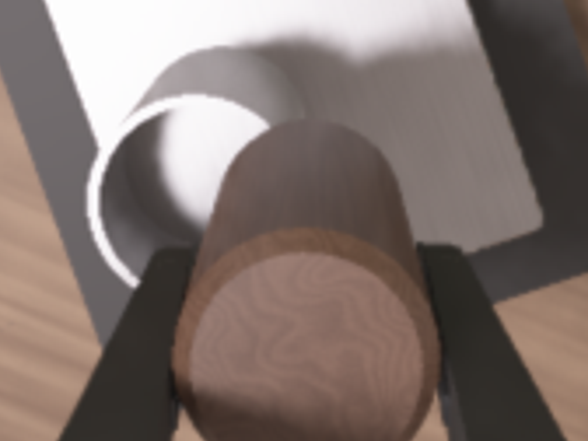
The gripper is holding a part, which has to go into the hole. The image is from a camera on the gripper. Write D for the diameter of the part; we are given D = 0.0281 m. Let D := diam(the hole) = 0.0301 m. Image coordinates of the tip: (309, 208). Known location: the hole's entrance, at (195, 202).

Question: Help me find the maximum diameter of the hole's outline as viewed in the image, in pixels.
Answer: 196
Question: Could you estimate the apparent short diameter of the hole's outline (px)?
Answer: 192
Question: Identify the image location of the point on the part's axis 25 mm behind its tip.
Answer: (308, 265)
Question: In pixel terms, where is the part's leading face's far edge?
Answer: (294, 285)
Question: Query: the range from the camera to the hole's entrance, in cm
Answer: 18.6 cm
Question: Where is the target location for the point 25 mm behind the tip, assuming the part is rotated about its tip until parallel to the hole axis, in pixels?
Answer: (307, 267)
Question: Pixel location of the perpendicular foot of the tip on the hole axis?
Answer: (193, 207)
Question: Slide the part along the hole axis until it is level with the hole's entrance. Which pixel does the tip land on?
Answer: (309, 203)
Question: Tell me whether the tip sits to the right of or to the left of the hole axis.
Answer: Right
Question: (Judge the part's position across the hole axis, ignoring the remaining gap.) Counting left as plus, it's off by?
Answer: -17.2 mm
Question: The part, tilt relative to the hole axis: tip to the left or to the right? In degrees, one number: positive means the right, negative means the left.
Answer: 0
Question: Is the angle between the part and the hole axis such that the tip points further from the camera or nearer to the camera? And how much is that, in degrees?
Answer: 1° further
